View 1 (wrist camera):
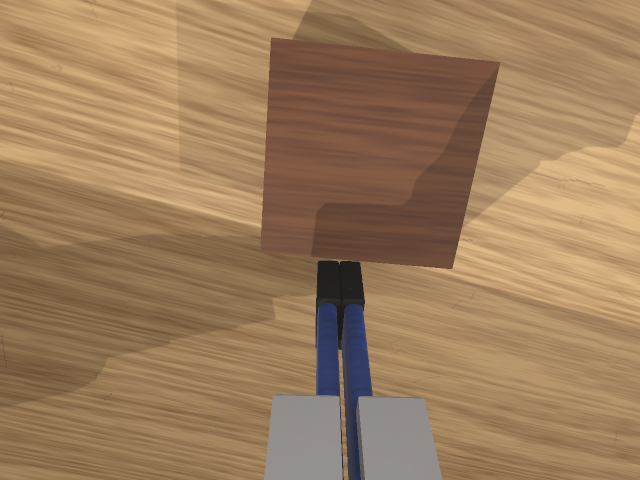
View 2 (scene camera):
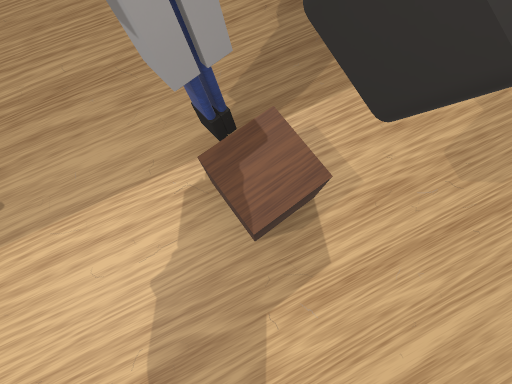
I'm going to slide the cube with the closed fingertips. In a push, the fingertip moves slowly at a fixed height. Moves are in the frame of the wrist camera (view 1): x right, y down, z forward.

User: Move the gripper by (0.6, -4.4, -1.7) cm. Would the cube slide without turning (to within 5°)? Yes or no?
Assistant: Yes

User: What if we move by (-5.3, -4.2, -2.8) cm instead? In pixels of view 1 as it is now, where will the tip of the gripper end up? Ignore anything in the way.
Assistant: (169, 161)

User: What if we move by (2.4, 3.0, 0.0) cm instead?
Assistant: (400, 364)
